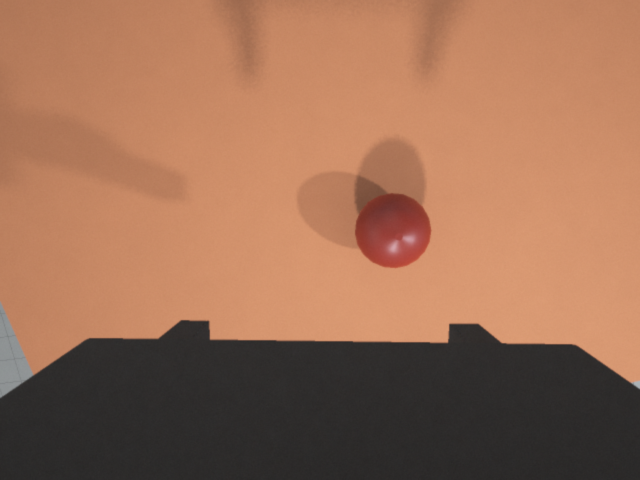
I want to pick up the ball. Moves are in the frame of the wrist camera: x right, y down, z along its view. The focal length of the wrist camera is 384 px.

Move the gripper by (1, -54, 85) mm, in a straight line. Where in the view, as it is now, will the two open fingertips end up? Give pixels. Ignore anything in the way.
(255, 202) and (398, 203)

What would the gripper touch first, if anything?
The ball

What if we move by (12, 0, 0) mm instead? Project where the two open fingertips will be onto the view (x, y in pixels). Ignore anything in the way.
(244, 337) and (482, 340)

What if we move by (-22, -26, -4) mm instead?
(140, 261) and (384, 263)

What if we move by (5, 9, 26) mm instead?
(241, 342) and (439, 345)

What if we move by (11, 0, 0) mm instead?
(243, 337) and (482, 340)

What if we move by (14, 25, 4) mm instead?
(253, 407) and (485, 411)

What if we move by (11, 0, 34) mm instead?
(258, 317) and (446, 319)
